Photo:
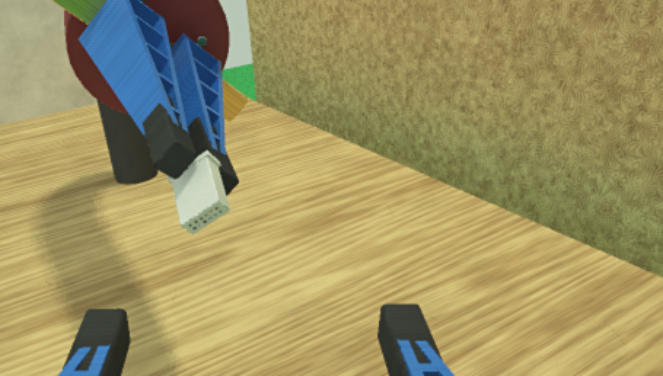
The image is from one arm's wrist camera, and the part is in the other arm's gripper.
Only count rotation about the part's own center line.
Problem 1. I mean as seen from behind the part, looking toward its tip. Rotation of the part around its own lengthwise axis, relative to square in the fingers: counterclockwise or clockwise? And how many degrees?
counterclockwise, 11.5°
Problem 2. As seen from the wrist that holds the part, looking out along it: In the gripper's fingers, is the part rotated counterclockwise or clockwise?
counterclockwise
